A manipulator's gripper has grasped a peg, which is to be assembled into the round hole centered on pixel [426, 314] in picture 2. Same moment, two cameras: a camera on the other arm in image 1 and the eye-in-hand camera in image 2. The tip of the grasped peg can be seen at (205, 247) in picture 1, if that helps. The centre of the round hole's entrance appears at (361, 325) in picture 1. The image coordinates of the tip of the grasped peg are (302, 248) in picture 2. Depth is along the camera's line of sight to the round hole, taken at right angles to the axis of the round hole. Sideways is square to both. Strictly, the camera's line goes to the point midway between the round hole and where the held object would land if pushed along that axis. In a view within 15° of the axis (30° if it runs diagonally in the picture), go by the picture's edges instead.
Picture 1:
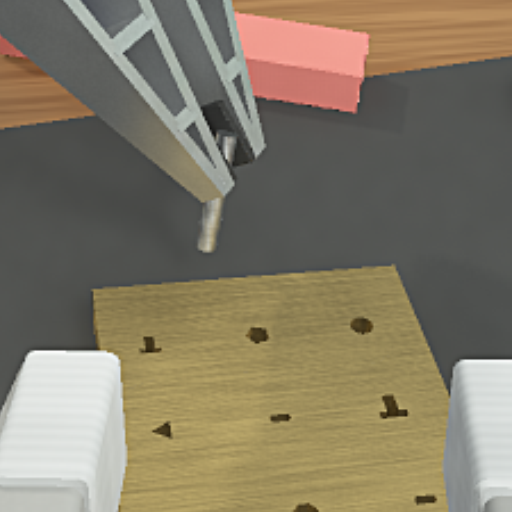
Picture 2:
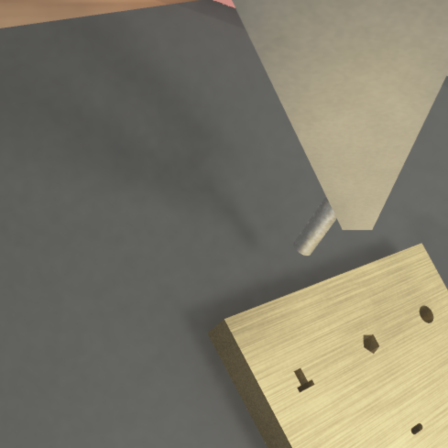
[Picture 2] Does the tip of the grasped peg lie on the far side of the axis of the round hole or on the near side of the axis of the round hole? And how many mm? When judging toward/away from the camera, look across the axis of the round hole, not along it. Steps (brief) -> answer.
Picture 2: tip at (302, 248), round hole at (426, 314)
Picture 1: tip at (205, 247), round hole at (361, 325)
Let g be the gap along the axis, d the offset away from picture 2's camera, and s the offset downward in picture 2
s ≈ -31.0 mm
In picture 2 it looks -17.7 mm out along the axis: 0.76 g + 0.64 d + 0.08 s = -17.7
In picture 1 it looks -38.7 mm across the axis (right is positive): 0.87 d + 0.5 s = -38.7
Solving: g = 2.4 mm, d = -26.7 mm
Answer: Near side, 26.7 mm
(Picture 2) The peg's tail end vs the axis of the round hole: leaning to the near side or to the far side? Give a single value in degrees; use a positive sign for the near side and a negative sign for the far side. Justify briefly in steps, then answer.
Tip at (302, 248)
10 mm back along its center line: (324, 217)
If it were straight, that would be at (326, 228)
The difference has a component of 6.3 px to the far side
At about 3.09 px/mm, that's 6.3 / 3.09 = 2.0 mm
Its tail end leans asin(2.0 / 10) = 12° that way, so its tip points to the near side
Answer: -12
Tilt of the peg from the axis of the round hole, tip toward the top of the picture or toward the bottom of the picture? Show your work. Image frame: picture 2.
Tip at (302, 248)
10 mm back along its center line: (324, 217)
If it were straight, that would be at (326, 228)
The difference has a component of 11.0 px toward the top of the picture
At about 4.49 px/mm, that's 11.0 / 4.49 = 2.4 mm
Its tail end leans asin(2.4 / 10) = 14° that way, so its tip points toward the bottom of the picture
Answer: Down
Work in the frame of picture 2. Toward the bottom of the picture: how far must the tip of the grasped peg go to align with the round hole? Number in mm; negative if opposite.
31.0
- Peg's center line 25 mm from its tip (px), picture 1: (224, 146)
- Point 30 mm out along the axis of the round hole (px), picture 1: (380, 221)
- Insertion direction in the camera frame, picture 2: [-0.59, 0.35, 0.72]
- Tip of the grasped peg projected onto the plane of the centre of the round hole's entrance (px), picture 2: (296, 252)
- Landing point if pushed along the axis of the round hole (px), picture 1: (205, 255)
